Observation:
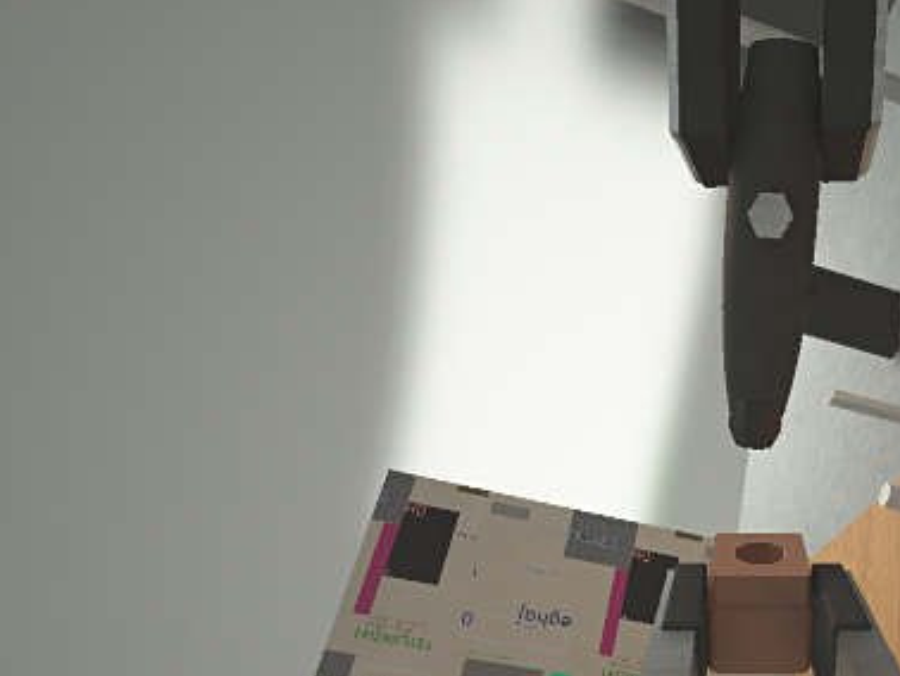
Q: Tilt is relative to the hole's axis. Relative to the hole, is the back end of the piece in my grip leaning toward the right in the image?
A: Yes

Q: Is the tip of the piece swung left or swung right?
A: It's swung left.

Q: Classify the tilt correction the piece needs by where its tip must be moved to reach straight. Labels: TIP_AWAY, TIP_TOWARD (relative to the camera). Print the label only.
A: TIP_AWAY

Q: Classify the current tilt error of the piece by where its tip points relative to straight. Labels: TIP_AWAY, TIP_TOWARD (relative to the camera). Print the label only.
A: TIP_TOWARD

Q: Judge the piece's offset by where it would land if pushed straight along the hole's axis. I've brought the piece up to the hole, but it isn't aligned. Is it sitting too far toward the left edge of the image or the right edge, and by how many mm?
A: The left edge, 2 mm

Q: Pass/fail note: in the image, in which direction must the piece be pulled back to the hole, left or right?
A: Right
